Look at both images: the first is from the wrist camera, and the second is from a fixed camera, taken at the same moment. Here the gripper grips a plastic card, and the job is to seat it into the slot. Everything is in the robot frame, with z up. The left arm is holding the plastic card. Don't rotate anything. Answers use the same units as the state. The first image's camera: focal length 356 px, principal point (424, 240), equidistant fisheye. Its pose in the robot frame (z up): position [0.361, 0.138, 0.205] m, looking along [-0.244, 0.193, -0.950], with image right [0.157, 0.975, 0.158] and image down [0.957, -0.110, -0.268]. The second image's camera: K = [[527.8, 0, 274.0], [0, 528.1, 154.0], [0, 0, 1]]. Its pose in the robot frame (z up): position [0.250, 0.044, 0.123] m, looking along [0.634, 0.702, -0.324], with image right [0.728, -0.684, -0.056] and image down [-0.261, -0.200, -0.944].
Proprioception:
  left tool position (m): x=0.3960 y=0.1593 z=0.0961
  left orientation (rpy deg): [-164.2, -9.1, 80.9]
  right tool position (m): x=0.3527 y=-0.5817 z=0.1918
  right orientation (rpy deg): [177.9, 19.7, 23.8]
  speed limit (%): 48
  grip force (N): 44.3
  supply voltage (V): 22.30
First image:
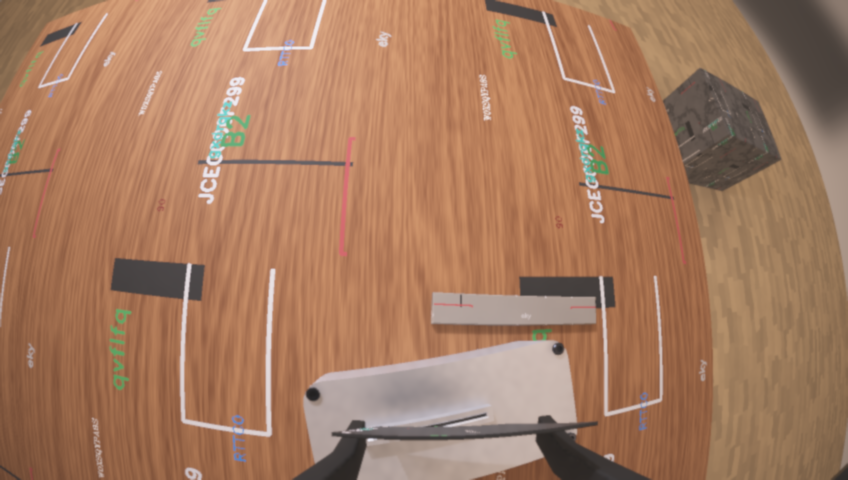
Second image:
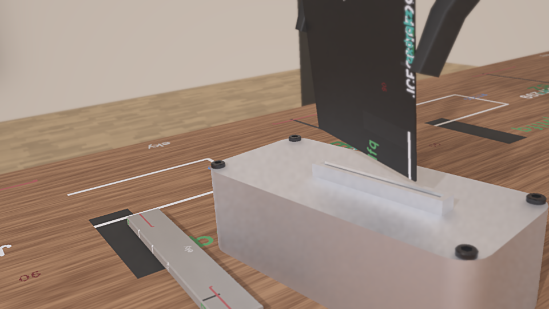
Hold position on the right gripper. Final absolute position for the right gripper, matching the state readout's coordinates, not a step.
x=0.3527 y=-0.5817 z=0.1918
